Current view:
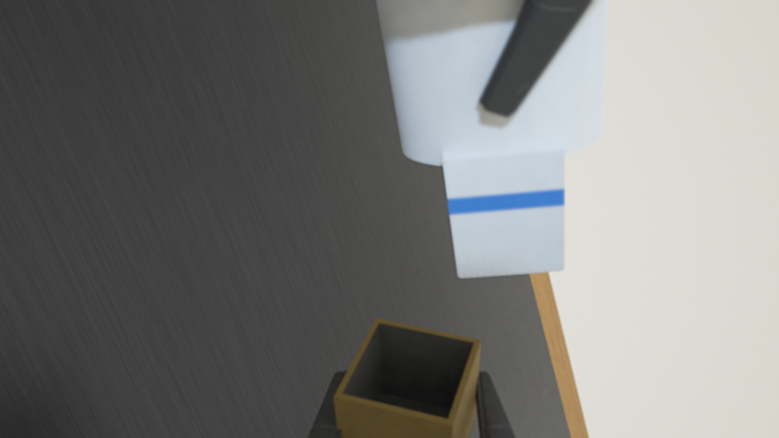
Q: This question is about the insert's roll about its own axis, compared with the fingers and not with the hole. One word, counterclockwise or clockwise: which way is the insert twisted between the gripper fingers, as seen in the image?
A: clockwise

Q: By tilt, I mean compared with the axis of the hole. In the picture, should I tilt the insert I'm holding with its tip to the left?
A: Yes

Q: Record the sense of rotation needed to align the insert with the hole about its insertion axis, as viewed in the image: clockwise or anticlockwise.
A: clockwise

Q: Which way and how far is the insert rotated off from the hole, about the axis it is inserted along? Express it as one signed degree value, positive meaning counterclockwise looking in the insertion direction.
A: +14°

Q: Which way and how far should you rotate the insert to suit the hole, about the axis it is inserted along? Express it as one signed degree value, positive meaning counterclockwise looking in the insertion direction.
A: -14°

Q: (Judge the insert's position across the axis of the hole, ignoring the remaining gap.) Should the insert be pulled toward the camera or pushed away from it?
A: pulled

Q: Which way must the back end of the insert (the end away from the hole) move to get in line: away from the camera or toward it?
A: Away from the camera

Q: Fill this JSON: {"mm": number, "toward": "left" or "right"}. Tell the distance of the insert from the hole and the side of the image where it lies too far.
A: {"mm": 20, "toward": "right"}

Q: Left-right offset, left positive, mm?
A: -20 mm

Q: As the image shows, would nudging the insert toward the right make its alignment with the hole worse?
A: Yes
